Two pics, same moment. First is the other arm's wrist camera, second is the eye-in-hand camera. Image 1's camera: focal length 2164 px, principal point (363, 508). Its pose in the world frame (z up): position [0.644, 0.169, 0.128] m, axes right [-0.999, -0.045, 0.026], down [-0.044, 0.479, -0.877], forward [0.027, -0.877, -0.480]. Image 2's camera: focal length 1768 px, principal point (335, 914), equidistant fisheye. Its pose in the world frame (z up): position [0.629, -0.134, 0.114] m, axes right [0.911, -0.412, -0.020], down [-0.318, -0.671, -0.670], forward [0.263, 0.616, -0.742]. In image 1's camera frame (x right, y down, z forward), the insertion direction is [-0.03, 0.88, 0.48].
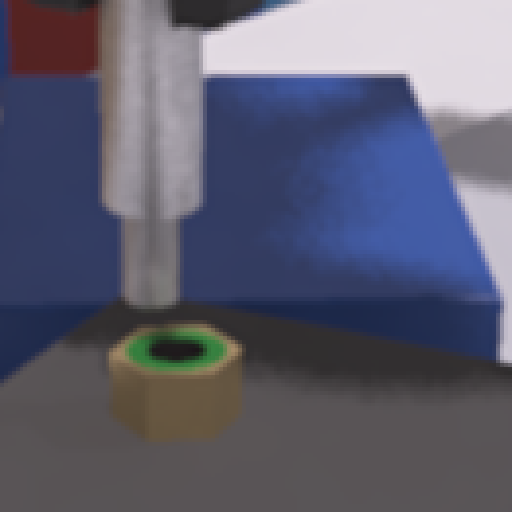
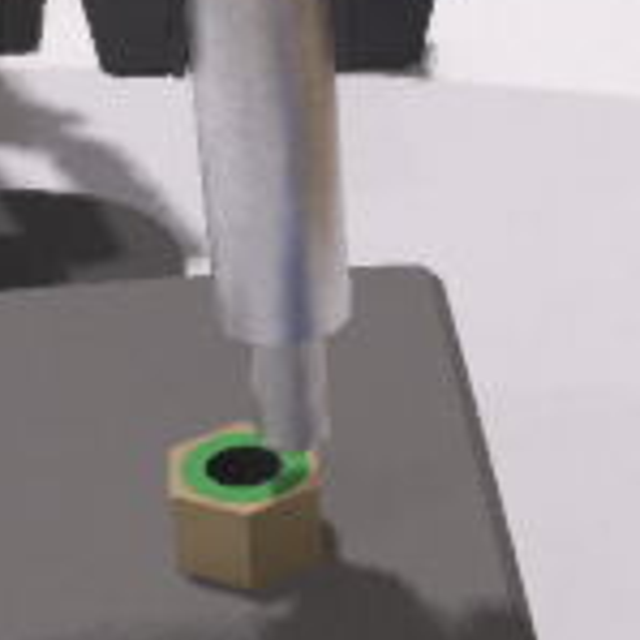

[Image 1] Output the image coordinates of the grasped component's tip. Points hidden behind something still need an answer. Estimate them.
(151, 302)
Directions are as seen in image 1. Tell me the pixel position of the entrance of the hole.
(176, 350)
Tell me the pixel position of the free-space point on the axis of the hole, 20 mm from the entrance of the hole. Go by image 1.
(173, 157)
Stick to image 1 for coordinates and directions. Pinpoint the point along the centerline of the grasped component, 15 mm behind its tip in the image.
(151, 160)
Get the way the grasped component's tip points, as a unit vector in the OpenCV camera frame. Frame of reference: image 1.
[-0.05, 0.86, 0.50]
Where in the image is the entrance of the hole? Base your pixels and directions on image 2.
(243, 466)
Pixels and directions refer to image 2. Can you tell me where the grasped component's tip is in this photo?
(293, 440)
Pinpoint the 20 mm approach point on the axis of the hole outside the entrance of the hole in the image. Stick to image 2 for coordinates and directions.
(229, 235)
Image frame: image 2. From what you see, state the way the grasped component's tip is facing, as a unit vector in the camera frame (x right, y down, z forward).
[0.05, 0.68, 0.73]
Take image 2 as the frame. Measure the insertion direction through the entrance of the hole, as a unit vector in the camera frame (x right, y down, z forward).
[0.02, 0.67, 0.74]
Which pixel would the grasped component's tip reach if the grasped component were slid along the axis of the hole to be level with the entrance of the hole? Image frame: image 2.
(295, 478)
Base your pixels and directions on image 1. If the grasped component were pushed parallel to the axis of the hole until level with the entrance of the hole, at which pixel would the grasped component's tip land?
(152, 335)
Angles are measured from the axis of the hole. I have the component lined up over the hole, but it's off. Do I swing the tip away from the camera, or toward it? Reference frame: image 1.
Toward the camera.
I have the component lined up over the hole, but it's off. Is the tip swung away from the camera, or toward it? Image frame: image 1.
Away from the camera.
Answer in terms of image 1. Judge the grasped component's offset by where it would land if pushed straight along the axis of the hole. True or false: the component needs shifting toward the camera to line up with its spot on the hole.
True
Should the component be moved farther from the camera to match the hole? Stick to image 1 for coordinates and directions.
No
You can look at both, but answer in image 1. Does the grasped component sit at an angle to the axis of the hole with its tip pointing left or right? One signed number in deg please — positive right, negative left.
-1
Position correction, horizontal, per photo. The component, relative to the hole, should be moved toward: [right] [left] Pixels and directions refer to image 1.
Right
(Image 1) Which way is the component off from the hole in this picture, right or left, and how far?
Left, 2 mm
